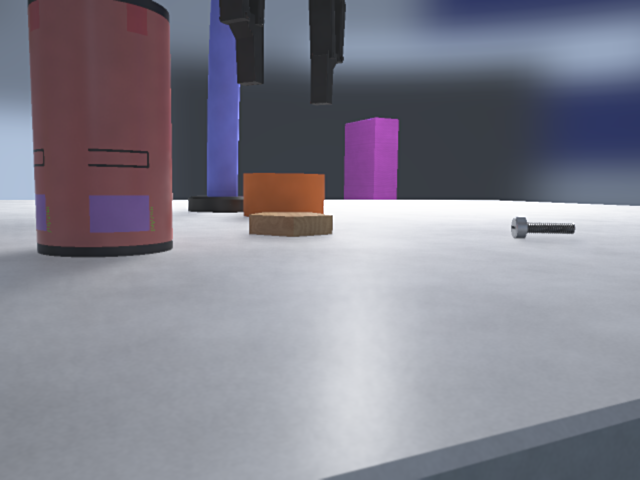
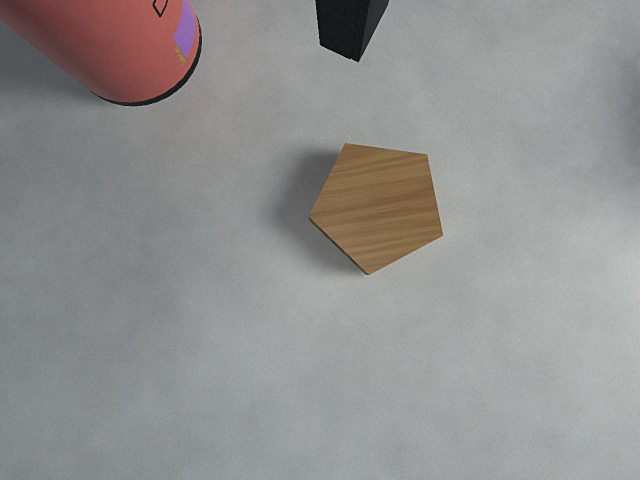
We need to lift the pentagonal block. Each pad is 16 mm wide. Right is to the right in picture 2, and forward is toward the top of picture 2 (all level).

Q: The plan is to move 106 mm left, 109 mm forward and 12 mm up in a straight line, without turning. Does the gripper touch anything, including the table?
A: Yes.
